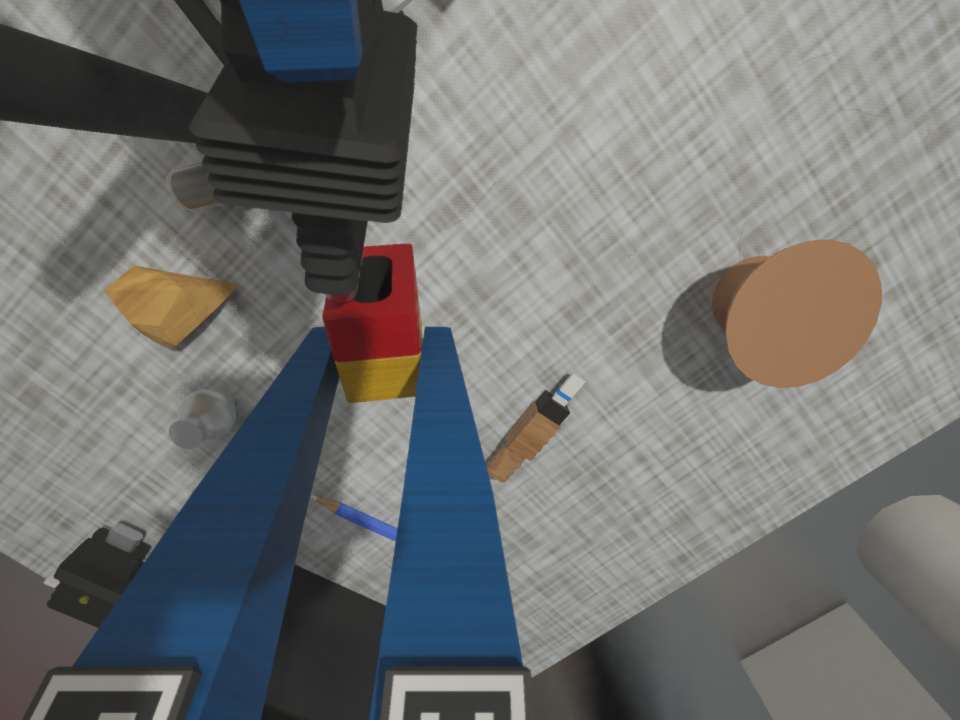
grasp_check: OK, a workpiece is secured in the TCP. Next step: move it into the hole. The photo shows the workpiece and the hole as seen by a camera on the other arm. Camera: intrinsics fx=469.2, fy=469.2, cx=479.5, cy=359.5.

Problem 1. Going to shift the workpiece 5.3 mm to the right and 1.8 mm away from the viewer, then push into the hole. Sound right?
No. Swing the workpiece's rear end 6 degrees to the left and 16 degrees away from the viewer, pivoting on its tip. Twist it 5 degrees anticlockwise, as seen from its rear end. Then make that move, and slide it straight in.

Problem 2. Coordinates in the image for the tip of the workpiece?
(344, 272)

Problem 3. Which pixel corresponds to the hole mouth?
(371, 277)

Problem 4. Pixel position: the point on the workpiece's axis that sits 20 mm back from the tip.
(336, 189)

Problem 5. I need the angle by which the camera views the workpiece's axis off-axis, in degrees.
44

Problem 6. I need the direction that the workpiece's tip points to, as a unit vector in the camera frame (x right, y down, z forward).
[-0.17, 0.55, 0.82]

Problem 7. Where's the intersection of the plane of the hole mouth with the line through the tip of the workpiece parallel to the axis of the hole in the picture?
(347, 286)

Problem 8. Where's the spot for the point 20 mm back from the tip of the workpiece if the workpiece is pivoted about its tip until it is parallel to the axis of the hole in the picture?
(321, 174)
